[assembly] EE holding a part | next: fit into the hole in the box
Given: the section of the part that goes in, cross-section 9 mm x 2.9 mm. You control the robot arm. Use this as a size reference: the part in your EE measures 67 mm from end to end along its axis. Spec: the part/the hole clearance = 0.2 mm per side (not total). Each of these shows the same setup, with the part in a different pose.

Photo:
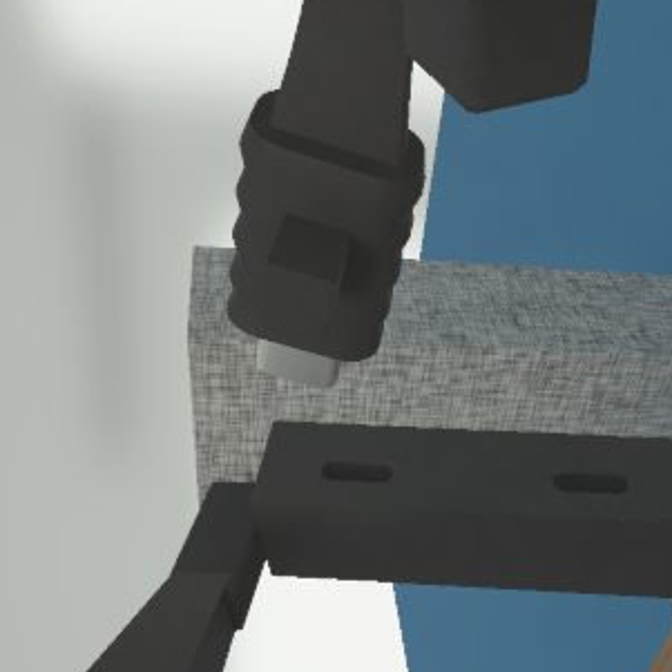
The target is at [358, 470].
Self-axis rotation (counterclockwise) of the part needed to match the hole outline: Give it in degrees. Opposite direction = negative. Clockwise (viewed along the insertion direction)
1

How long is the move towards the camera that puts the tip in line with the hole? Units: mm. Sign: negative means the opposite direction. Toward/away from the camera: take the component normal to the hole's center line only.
-1.6
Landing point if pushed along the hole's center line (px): [317, 485]

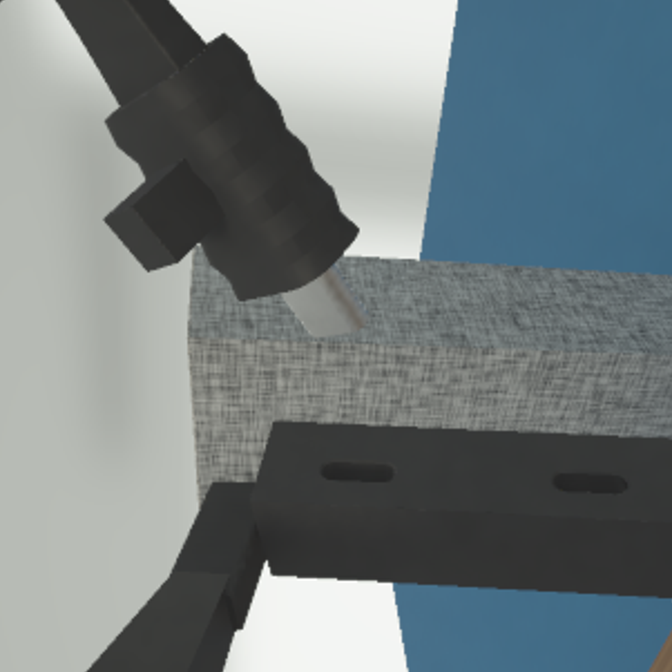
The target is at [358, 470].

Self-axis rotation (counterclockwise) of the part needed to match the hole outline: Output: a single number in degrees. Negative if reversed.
28

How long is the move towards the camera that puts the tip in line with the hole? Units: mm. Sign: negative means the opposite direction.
0.0
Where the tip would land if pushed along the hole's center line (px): [358, 470]

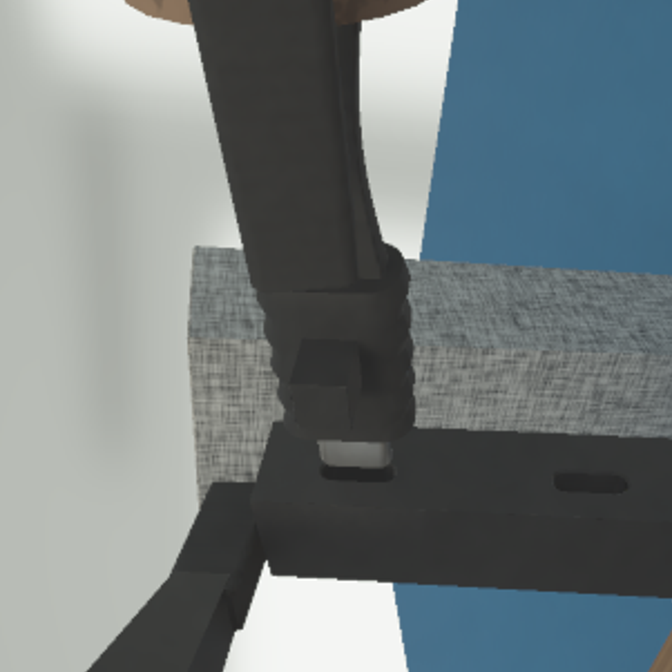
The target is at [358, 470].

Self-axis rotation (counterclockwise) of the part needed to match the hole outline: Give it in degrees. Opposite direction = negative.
0

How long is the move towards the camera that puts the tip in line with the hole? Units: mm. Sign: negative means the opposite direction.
0.0
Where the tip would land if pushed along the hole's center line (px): [358, 470]

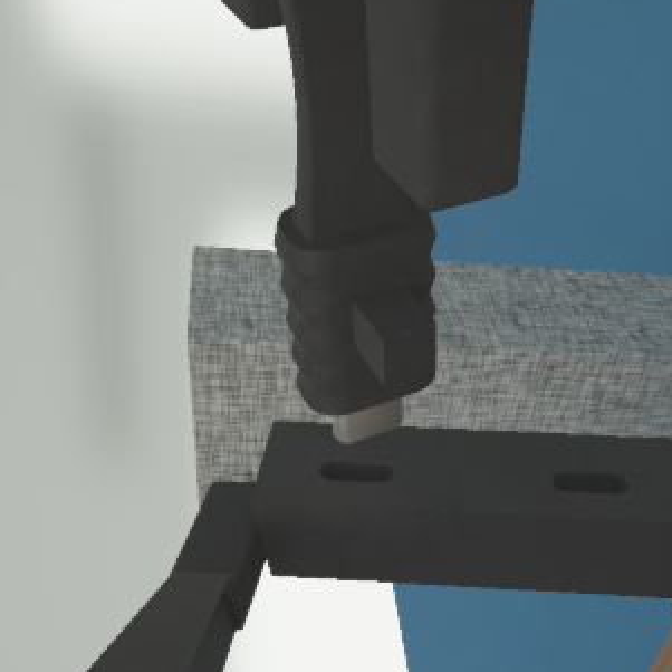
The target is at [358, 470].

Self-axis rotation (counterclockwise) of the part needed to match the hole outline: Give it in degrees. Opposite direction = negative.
-32

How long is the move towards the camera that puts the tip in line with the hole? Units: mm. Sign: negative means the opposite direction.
0.2
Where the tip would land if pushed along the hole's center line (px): [373, 467]

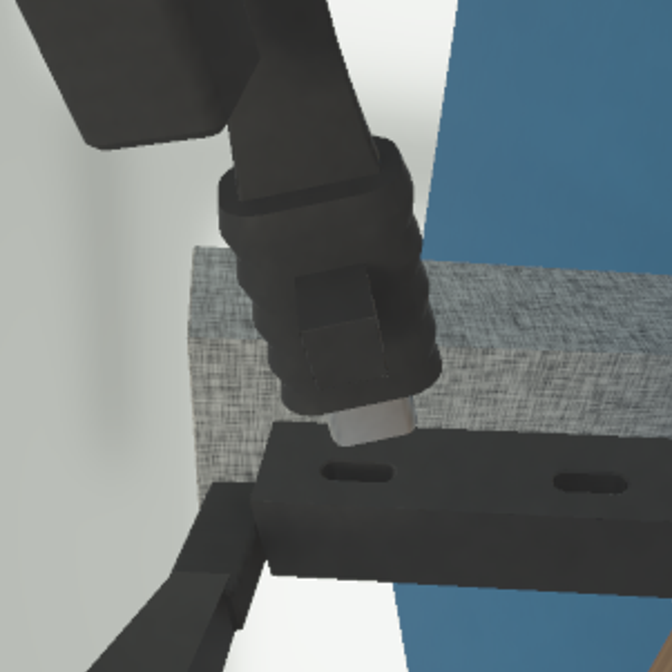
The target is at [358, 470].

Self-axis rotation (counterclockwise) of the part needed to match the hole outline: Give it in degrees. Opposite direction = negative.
-14

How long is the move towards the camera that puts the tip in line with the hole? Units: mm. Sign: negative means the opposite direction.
-11.6
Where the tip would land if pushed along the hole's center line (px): [386, 537]

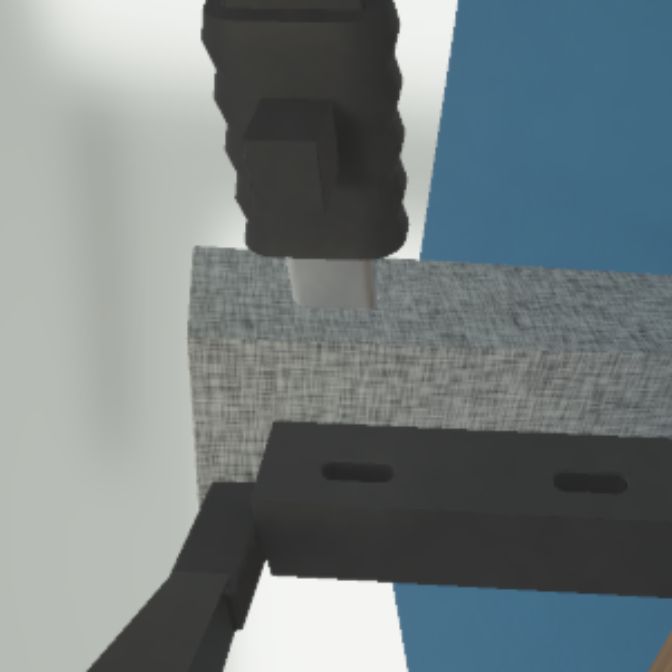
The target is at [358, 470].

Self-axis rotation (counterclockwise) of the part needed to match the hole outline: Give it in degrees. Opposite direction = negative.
0

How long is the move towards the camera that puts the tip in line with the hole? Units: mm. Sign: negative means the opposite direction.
0.0
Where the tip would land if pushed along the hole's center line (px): [358, 470]

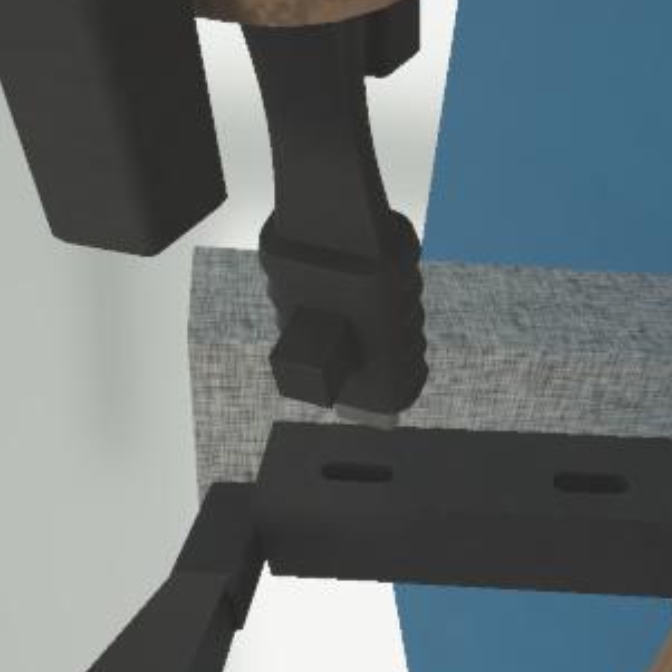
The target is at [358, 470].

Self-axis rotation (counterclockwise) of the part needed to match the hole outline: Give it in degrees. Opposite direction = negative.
15

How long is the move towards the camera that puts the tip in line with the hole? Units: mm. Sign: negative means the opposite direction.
2.4
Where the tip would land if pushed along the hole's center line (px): [371, 455]

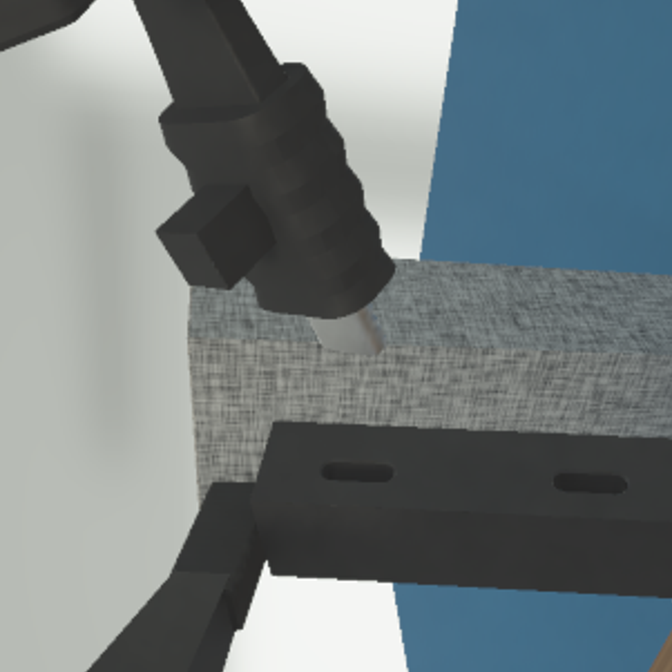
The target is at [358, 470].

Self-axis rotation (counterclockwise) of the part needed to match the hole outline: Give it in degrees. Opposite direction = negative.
28

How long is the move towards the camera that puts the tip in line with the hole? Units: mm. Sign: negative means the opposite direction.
0.4
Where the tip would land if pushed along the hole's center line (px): [368, 467]
